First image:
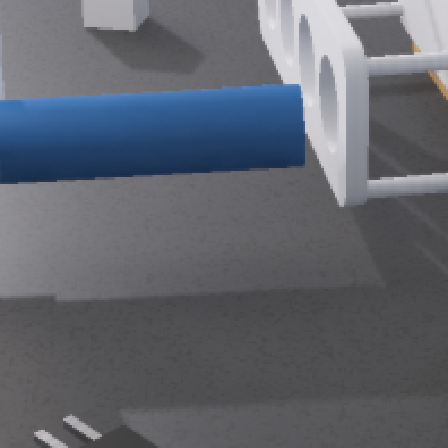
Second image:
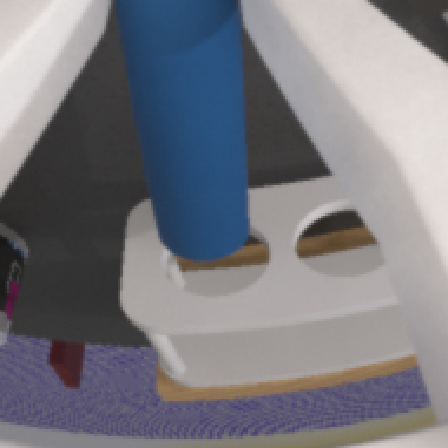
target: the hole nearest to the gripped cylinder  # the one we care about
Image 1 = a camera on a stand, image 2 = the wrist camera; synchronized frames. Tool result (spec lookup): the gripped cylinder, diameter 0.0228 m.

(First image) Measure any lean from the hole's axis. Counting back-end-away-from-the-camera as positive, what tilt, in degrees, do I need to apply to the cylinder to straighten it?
-3.9 degrees
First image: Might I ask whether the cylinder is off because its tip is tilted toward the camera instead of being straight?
Yes
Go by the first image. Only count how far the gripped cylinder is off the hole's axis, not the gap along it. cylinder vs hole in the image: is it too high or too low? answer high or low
low
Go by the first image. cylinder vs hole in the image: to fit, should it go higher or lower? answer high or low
high
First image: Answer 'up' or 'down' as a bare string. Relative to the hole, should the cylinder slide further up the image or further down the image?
up
